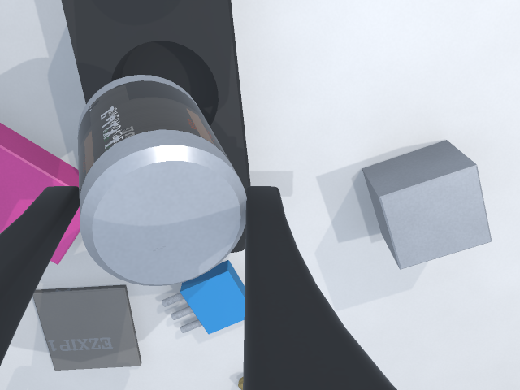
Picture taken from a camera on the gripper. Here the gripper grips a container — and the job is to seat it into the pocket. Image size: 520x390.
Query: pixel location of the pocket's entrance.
(164, 97)

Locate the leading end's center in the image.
(142, 132)

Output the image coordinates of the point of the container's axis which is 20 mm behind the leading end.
(152, 168)

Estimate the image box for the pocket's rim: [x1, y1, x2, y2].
[110, 40, 218, 148]

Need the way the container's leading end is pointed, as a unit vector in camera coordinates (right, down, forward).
[-0.29, -0.51, 0.81]

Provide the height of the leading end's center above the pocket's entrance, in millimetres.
36

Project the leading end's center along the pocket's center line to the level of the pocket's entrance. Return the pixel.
(164, 101)

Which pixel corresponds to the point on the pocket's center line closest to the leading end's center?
(142, 127)

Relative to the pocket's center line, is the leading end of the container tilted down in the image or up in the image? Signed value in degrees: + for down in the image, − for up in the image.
-8

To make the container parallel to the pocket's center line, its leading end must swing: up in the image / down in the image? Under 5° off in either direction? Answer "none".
Down

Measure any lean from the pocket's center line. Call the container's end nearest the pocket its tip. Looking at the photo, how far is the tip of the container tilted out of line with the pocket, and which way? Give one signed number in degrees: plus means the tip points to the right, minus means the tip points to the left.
-17°

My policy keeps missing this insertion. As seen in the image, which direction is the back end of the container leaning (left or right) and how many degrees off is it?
Right, 17 degrees

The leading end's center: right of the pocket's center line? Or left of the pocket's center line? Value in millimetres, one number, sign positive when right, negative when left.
0

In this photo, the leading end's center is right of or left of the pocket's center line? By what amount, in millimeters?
0 mm

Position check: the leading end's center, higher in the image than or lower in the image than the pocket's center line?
Lower
